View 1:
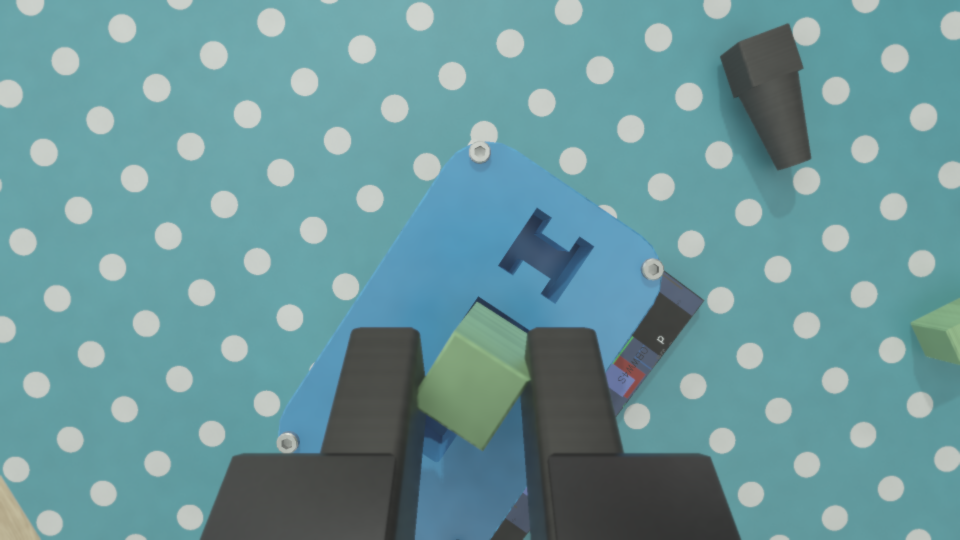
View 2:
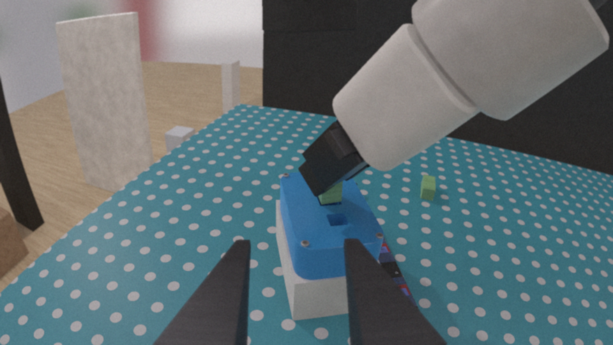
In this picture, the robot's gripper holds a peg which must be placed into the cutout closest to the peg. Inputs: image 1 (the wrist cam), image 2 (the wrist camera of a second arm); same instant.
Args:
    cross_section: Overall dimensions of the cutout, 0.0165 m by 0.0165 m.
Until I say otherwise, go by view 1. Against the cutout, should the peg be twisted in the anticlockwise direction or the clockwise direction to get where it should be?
clockwise
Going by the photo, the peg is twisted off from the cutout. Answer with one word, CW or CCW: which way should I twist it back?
CW
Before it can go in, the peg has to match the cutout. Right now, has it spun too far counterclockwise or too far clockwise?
counterclockwise
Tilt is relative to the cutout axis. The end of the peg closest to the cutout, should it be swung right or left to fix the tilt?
It should be swung left.
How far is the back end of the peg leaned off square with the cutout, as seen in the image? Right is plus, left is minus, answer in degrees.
-6.4°
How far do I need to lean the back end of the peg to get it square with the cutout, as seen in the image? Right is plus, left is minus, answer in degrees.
6.4°
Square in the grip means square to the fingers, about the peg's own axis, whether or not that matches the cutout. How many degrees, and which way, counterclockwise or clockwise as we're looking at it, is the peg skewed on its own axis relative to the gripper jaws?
31.8 degrees clockwise
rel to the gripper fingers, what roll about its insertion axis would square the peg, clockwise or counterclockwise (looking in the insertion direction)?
counterclockwise
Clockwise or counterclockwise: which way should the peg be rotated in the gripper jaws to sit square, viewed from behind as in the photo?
Counterclockwise
